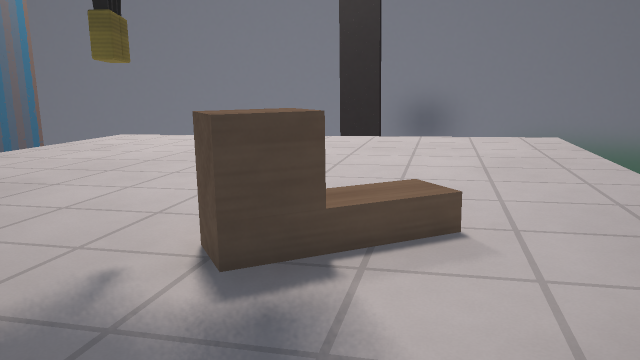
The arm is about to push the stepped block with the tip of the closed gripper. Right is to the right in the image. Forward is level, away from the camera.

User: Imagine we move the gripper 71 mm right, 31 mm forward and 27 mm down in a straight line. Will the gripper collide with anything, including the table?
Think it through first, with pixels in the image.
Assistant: Path of the gripper's tip: [112, 61] to [323, 131]
Height above the table: 67 mm to 39 mm
After 52 mm, a finger hits the stepped block at [248, 110].
Answer: Yes.
